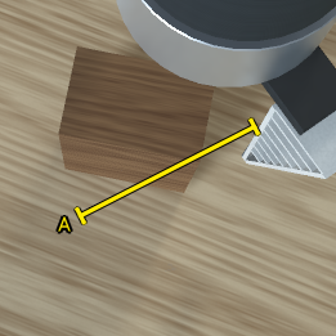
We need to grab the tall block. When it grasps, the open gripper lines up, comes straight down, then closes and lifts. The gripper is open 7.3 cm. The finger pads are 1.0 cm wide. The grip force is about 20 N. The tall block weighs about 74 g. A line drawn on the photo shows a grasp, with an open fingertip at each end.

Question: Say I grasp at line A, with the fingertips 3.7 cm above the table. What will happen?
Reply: It slips out as the fingers close.
